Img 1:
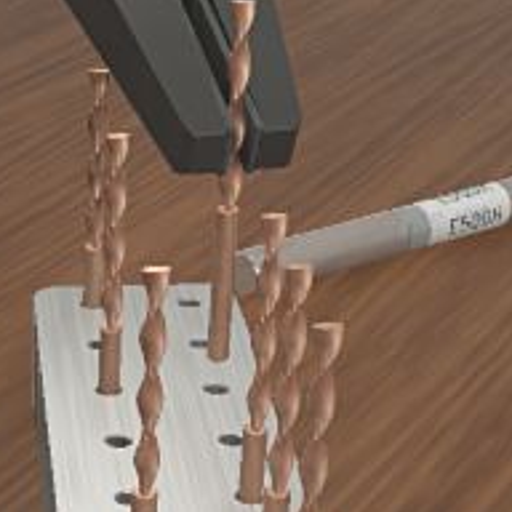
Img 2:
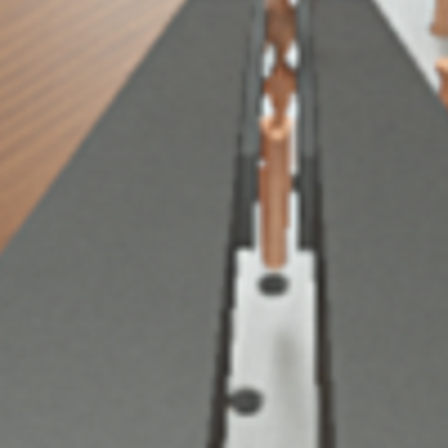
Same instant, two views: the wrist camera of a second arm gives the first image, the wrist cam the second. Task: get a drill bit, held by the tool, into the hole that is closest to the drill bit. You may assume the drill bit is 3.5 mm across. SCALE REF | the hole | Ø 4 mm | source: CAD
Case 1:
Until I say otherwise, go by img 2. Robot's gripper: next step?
It's lined up and straight, so guide it straight in.
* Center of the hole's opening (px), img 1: (216, 388)
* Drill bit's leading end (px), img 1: (217, 358)
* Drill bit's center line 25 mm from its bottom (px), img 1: (227, 214)
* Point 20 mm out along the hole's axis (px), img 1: (224, 276)
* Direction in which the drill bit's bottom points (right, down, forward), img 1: [0.03, 0.87, 0.49]
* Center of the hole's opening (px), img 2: (273, 283)
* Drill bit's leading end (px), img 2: (274, 260)
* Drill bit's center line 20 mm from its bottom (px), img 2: (276, 158)
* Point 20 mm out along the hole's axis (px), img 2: (275, 187)
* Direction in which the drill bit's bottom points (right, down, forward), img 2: [-0.01, 0.78, 0.63]
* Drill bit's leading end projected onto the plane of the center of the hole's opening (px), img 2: (274, 284)
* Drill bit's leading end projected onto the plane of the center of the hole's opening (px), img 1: (215, 388)
